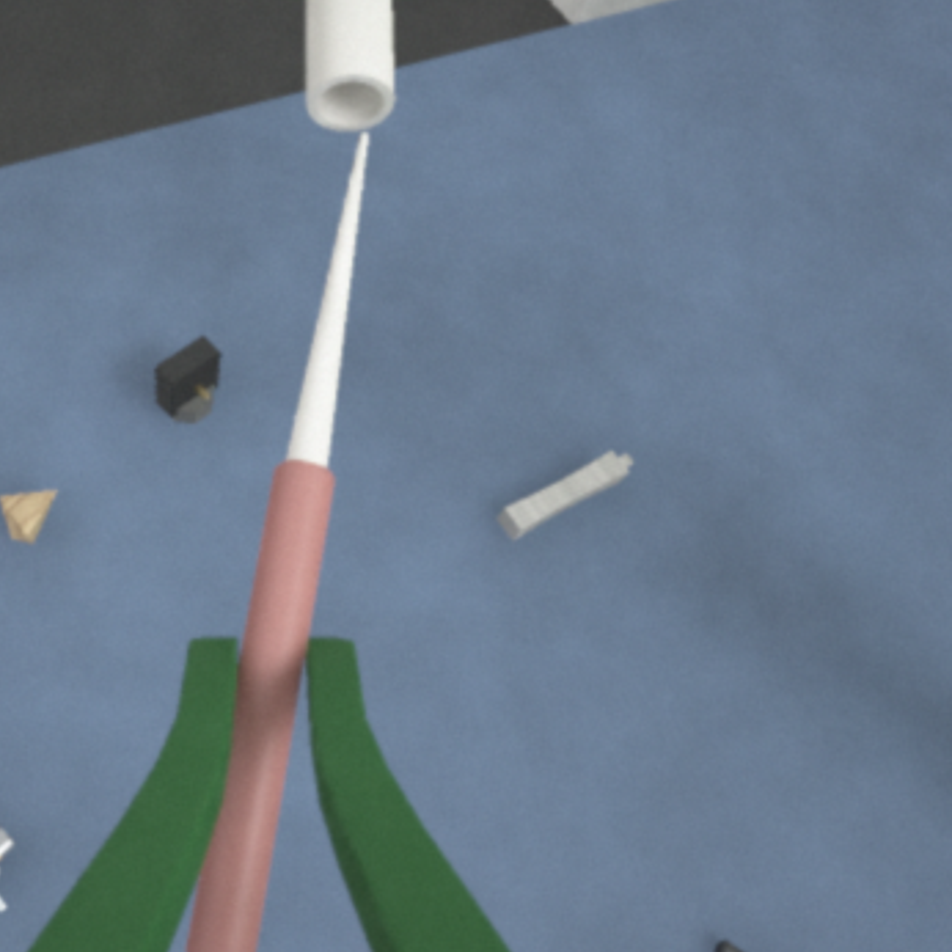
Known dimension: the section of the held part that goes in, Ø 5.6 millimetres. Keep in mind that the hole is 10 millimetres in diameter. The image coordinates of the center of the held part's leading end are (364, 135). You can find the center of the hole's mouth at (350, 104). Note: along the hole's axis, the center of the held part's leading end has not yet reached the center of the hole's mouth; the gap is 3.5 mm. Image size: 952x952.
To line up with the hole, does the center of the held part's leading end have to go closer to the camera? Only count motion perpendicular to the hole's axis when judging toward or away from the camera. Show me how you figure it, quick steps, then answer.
Tip at (364, 135), hole at (350, 104)
Gap along the axis ≈ 3.5 mm
Pushed straight in, it lands at (363, 115)
Its miss has a component of 11.9 px farther from the camera
Scale that way ≈ 4.27 px/mm
Offset = 11.9 / 4.27 = 2.8 mm
So: yes
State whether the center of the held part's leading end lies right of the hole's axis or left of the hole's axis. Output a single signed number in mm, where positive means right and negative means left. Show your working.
Tip at (364, 135), hole at (350, 104)
Gap along the axis ≈ 3.5 mm
Pushed straight in, it lands at (363, 115)
Its miss has a component of 13.0 px right
Scale that way ≈ 6.69 px/mm
Offset = 13.0 / 6.69 = 1.9 mm
So: +1.9
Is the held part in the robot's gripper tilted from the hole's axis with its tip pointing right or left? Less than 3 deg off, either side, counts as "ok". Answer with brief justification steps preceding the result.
Tip at (364, 135)
50 mm back along its center line: (309, 448)
If it were straight, that would be at (371, 453)
The difference has a component of 62.2 px left
At about 7.3 px/mm, that's 62.2 / 7.3 = 8.5 mm
Its tail end leans asin(8.5 / 50) = 10° that way, so its tip points right
So: right
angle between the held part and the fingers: 55 deg
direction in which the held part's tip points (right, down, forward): [0.18, -0.95, 0.24]
